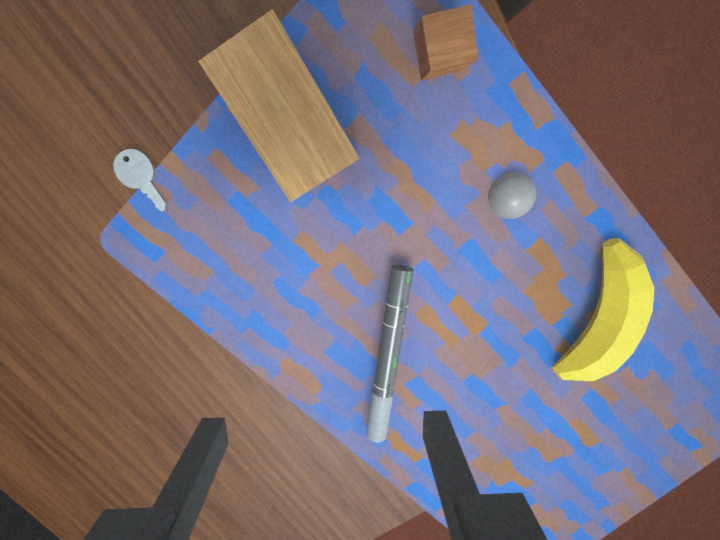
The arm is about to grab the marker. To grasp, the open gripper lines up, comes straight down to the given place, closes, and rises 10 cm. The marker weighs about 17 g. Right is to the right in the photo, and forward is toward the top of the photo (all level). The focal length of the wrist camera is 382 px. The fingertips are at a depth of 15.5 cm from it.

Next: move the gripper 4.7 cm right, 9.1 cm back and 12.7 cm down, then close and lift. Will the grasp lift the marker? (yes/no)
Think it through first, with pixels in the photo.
Open fingertips: [346, 417] and [445, 414]
Their height above the table: 0.7 cm
Way in: clear.
The fingers overlap it by 0.9 cm from their tips.
Width at the pads: 1.5 cm
Once gripped, the pads press on it head-on.
Weight: about 17 g
Center of mass: [388, 357], 5.3 cm horizontally from the middle of where it's gripped
The pads can hold that.
Answer: yes
